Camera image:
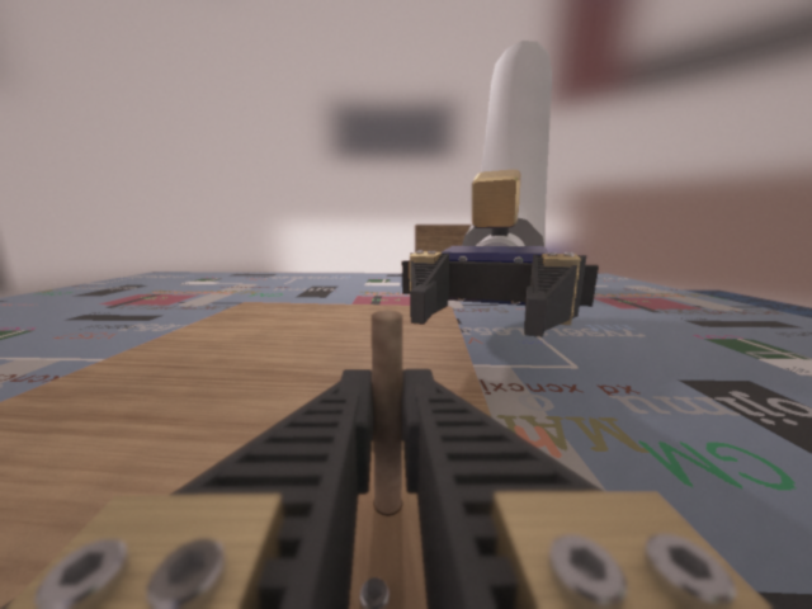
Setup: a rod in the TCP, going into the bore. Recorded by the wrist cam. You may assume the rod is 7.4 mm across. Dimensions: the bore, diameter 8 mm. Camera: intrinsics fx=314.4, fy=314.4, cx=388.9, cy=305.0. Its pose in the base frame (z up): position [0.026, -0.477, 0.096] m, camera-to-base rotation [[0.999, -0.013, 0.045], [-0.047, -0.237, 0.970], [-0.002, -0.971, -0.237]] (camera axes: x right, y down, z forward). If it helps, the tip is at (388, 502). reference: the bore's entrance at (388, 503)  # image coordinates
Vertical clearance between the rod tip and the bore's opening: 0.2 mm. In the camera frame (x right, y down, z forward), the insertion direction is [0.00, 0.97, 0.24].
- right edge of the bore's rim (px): (402, 502)
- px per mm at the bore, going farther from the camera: 3.1
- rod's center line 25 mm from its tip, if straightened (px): (387, 420)
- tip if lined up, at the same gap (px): (388, 502)
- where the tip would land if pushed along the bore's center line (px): (388, 503)
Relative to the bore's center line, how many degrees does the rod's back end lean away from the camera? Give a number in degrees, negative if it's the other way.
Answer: +0.1
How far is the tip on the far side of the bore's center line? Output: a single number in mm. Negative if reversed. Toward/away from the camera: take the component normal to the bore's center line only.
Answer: -0.1
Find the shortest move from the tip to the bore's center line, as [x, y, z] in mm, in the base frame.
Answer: [0.0, 0.1, 0.0]
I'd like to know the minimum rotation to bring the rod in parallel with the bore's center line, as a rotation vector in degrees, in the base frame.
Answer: [0, 0, 0]
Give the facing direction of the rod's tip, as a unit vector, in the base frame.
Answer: [0.00, 0.00, -1.00]
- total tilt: 0.2 degrees
